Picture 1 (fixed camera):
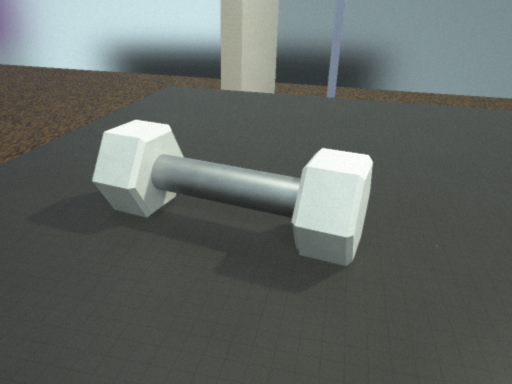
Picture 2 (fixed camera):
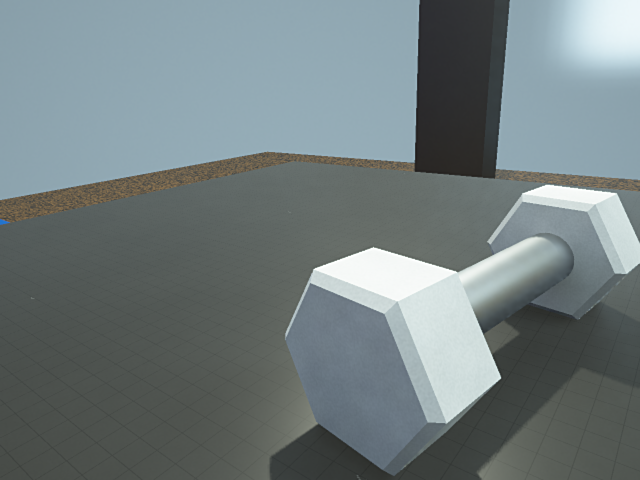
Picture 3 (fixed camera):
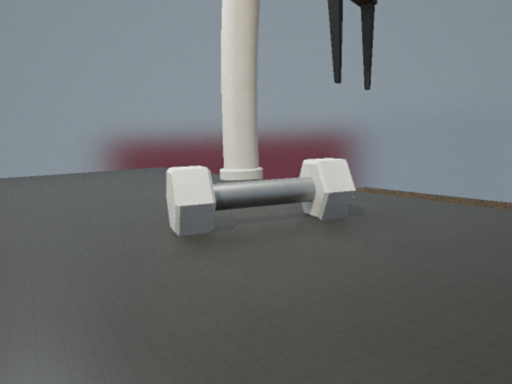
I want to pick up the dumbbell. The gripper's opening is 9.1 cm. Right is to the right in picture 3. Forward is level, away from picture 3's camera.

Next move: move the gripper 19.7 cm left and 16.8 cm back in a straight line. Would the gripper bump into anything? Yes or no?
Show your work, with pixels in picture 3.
Path of the gripper's tip: (353, 86) to (165, 70)
Height above the table: 13.7 cm to 13.7 cm
Nothing is in the way.
Answer: No
